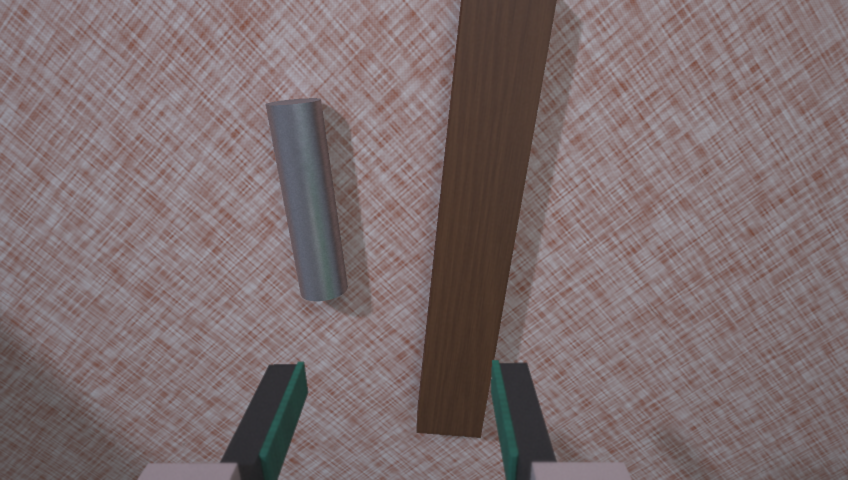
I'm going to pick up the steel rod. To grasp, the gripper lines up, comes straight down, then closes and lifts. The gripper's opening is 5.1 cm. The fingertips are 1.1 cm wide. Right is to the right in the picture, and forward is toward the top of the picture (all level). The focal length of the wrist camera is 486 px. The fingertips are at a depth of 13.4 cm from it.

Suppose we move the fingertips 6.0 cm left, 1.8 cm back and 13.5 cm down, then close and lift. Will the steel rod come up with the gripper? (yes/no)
yes
